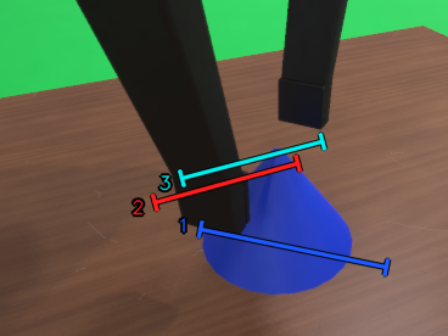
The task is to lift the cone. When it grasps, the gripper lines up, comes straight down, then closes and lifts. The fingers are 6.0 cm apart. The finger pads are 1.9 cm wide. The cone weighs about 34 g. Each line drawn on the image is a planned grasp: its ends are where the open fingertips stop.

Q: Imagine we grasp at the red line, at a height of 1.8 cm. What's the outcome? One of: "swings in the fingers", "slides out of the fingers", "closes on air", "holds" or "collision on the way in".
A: slides out of the fingers
